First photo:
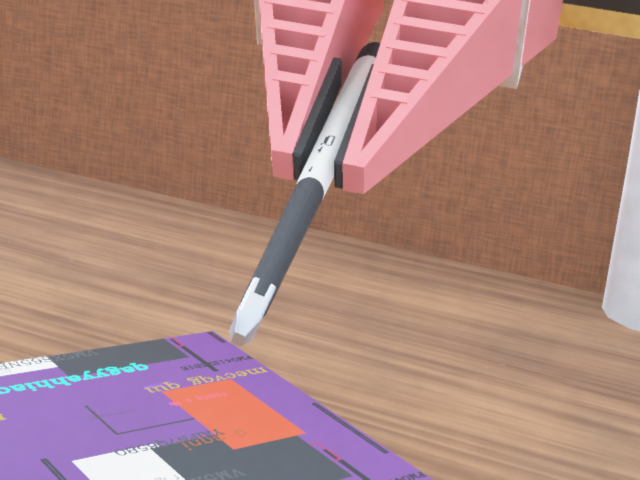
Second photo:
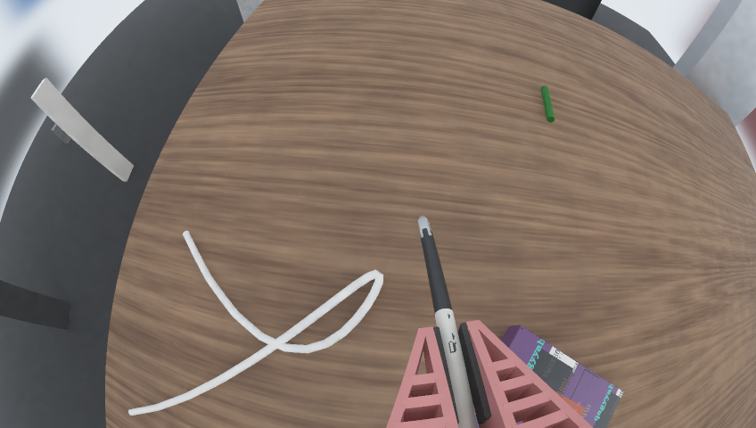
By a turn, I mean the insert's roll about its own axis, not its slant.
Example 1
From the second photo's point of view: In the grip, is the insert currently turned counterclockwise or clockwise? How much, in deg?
counterclockwise, 17°
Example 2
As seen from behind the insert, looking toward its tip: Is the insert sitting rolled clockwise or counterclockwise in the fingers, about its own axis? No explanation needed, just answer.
counterclockwise
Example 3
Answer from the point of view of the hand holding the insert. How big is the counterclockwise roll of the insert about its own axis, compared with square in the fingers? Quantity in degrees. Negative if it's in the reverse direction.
17
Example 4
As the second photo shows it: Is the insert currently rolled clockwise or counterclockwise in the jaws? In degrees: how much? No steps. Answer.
counterclockwise, 17°
